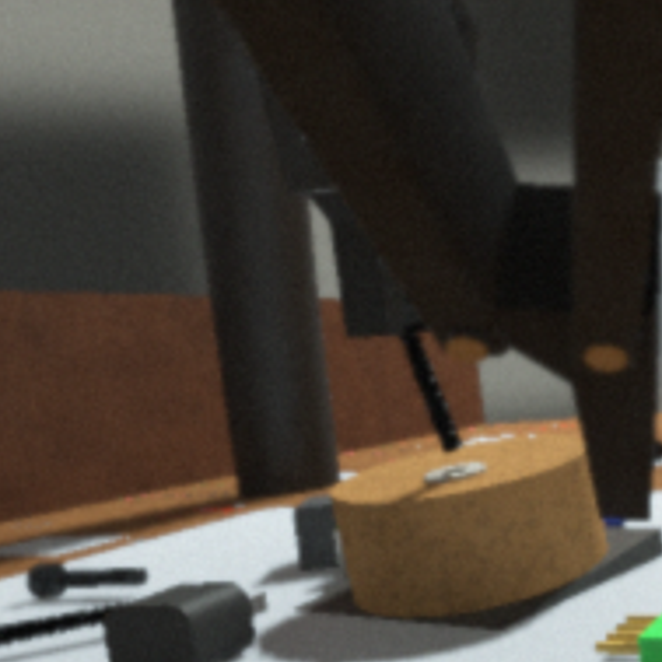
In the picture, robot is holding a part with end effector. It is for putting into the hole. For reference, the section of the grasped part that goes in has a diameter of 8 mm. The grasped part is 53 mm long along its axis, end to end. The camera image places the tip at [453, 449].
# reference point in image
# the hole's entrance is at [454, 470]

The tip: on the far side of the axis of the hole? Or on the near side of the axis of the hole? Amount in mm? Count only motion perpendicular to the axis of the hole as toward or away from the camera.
Can't tell exactly from this view: probably between 11.0 mm to the near side and 17.0 mm to the far side. I'd look again from closer, or from another side.

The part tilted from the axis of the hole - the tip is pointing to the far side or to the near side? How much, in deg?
Hard to tell from this view: somewhere between 24.0° to the near side and 12.0° to the far side. I'd look again from closer, or from another side.
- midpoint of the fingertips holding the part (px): [400, 334]
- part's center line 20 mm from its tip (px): [432, 395]
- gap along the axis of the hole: 7.4 mm
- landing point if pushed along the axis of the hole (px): [457, 470]
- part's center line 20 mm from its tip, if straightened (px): [442, 392]
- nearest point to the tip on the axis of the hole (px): [450, 449]
